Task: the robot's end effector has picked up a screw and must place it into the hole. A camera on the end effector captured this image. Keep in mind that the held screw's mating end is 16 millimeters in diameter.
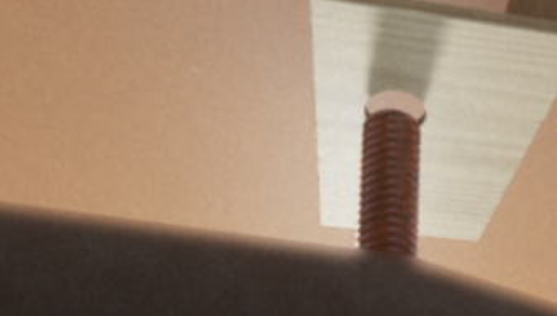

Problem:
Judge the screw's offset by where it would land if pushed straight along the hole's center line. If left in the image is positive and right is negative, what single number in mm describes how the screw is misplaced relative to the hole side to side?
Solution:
+0.8 mm

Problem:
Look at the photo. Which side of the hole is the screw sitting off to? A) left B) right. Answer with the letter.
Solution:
A
